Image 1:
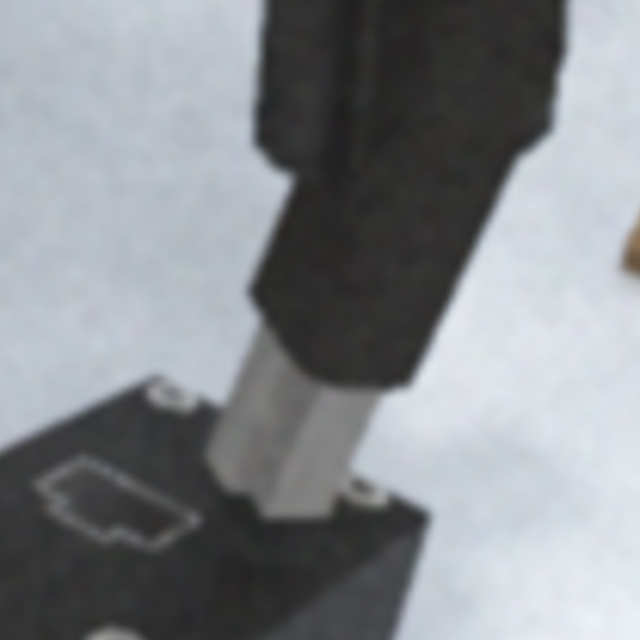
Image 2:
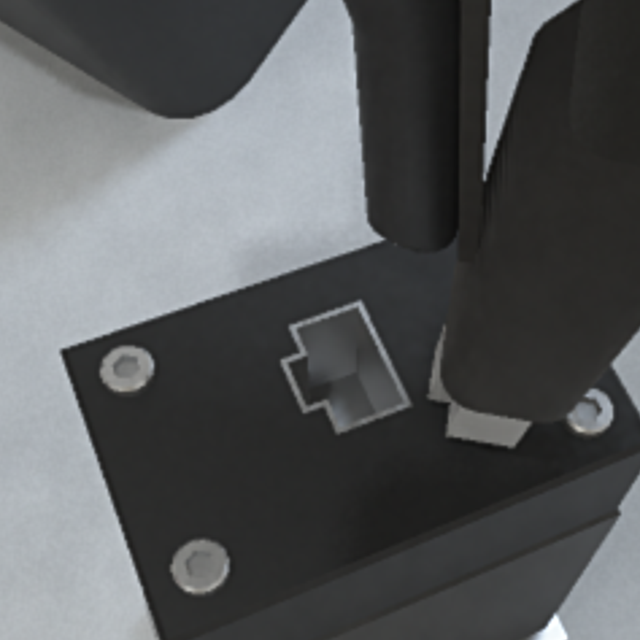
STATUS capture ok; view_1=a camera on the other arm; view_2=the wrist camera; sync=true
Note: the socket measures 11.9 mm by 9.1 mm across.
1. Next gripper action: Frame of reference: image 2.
Tilt the gripped Ethernet connector's back end 3.7° to the left and 7.5° away from the viewer, pivoting on its tip. Twist it 32.0° anticlockwise, as seen from its back end. Shift the gripped Ethernet connector 13.7 mm to the left and 1.7 mm away from the viewer. Then guide it straight in.
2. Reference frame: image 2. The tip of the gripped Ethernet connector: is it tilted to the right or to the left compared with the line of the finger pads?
Left
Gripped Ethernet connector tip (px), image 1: (268, 476)
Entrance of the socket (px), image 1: (116, 503)
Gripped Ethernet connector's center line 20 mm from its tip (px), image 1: (349, 292)
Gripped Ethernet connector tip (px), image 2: (487, 385)
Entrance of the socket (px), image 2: (349, 365)
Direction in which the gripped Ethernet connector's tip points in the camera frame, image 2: [-0.13, 0.33, 0.94]
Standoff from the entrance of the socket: 3.0 mm
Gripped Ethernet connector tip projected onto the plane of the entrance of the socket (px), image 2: (483, 398)
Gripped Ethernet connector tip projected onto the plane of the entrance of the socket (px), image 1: (260, 505)
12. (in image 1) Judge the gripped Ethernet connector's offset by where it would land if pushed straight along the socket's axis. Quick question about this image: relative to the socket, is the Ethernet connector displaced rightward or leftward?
It's displaced rightward.
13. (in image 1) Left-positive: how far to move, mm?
12.4 mm
